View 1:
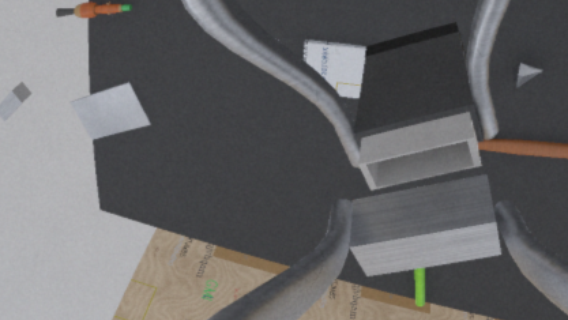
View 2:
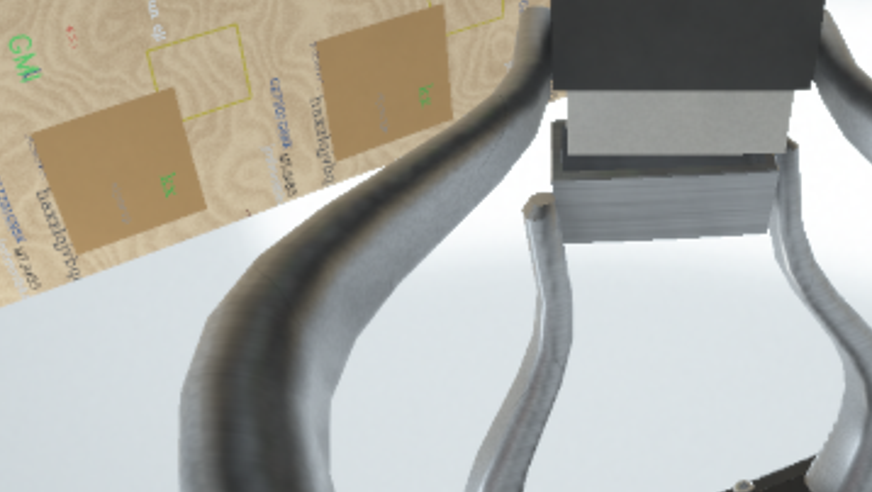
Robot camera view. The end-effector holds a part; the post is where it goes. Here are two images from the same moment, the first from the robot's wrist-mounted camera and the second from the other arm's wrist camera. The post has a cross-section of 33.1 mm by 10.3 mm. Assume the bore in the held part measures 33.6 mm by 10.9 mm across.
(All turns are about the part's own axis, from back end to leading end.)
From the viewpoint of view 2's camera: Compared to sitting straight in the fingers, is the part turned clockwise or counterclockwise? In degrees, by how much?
17° clockwise
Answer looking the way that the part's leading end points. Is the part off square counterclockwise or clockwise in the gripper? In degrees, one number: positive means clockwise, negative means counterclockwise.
-17
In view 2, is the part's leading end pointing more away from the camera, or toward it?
Toward
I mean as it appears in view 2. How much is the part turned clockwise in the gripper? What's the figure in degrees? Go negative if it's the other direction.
17
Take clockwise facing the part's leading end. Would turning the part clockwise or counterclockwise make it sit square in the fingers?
Counterclockwise
